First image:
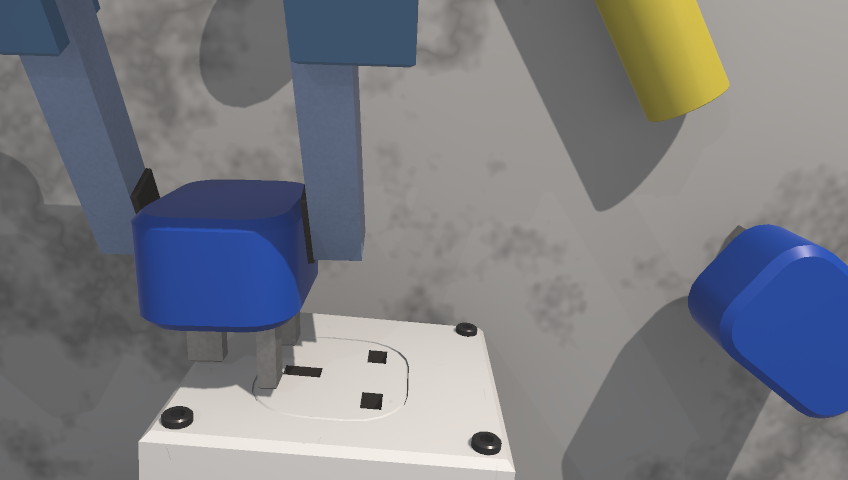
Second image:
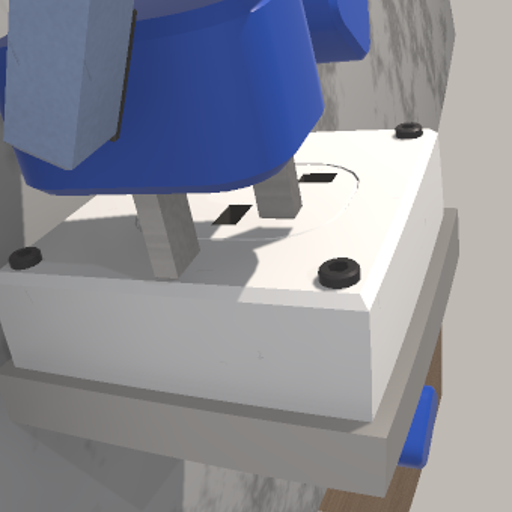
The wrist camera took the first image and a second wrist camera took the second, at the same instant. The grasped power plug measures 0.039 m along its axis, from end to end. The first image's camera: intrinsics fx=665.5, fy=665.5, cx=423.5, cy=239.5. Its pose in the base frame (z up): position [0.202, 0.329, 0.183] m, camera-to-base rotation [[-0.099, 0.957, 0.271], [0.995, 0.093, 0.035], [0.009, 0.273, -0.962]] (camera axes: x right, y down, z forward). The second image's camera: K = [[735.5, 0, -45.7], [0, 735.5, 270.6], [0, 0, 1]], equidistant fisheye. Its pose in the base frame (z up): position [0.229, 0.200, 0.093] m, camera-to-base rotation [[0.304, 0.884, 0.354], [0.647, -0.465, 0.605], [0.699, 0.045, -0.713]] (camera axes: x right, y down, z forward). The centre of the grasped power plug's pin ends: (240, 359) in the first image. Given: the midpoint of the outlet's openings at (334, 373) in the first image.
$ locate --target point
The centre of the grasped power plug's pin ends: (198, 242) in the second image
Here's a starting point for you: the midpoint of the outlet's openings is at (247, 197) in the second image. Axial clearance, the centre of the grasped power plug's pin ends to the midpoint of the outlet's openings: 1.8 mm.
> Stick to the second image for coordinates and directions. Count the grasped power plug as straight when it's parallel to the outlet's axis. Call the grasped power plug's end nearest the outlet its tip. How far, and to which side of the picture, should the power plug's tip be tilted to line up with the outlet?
2° to the left

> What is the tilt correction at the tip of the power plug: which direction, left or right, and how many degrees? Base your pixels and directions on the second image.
Left, 2°

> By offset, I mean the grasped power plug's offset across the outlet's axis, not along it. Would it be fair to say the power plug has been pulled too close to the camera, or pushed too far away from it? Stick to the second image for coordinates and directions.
pulled

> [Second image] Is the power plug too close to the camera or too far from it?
Too close

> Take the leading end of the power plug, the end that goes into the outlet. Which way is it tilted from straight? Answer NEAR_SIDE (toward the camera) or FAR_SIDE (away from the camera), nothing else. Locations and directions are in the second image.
FAR_SIDE

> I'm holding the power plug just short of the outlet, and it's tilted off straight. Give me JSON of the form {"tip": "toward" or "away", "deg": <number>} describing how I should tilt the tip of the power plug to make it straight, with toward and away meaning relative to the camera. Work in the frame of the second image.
{"tip": "toward", "deg": 3}
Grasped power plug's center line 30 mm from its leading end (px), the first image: (234, 236)
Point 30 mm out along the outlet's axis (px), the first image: (343, 253)
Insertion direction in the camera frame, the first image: [-0.10, 0.96, 0.27]
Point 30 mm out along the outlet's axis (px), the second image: (213, 36)
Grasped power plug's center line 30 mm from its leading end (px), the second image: (150, 61)
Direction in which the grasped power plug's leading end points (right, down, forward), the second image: [0.35, 0.85, 0.39]
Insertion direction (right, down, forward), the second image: [0.30, 0.88, 0.35]
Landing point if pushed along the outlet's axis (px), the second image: (200, 252)
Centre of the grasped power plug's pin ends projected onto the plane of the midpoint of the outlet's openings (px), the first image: (240, 366)
